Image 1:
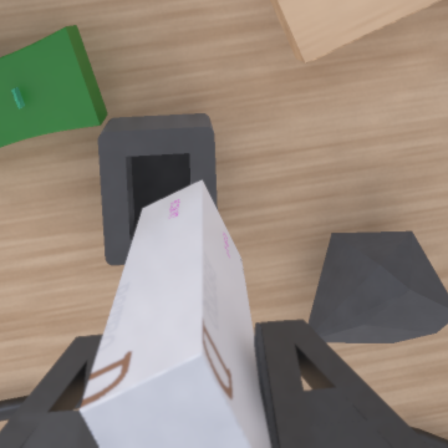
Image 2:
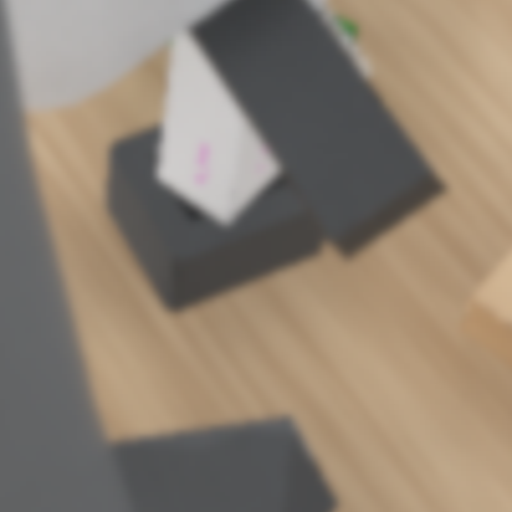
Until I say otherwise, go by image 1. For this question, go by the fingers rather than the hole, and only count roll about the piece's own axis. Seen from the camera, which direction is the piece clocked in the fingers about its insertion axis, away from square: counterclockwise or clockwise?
counterclockwise

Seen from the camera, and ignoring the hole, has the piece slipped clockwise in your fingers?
No

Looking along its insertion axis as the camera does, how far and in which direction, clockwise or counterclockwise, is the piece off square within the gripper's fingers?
It's 24° counterclockwise off square in the fingers.

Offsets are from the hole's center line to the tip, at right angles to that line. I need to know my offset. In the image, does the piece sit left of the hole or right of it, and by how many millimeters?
Right of it, 6.2 mm

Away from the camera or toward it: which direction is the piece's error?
Away from the camera.

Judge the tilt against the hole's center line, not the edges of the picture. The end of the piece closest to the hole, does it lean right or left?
It leans right.

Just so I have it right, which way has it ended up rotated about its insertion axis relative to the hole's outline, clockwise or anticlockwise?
Anticlockwise

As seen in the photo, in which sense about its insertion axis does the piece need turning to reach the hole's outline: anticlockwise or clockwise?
clockwise

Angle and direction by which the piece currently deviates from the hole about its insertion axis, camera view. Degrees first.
24° counterclockwise
